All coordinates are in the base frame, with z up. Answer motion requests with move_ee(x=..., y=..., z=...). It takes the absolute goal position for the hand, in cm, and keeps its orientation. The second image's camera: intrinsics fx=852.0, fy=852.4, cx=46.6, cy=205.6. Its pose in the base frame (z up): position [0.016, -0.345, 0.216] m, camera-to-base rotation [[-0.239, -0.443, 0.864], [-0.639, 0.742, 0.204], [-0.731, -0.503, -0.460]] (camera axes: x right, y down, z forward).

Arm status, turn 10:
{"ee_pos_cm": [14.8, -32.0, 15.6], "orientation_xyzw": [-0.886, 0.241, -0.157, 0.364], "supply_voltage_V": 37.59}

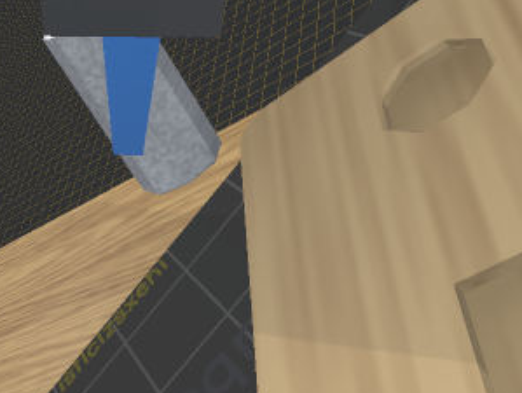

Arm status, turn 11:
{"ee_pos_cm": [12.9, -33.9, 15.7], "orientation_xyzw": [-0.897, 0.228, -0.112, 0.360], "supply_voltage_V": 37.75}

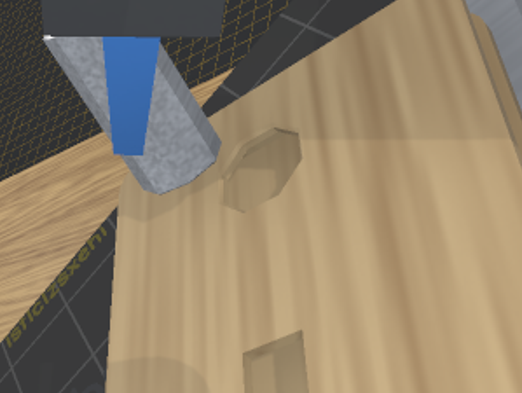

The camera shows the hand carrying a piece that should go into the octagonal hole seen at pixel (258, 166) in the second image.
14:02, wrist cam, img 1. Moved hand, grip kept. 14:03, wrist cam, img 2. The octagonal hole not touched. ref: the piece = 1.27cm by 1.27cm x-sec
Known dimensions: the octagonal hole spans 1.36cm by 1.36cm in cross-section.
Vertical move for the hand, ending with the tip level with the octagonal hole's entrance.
move_ee(x=12.9, y=-33.9, z=15.2)
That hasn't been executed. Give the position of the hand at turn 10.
[14.8, -32.0, 15.6]
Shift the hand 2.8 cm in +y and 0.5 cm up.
move_ee(x=12.9, y=-31.1, z=16.2)
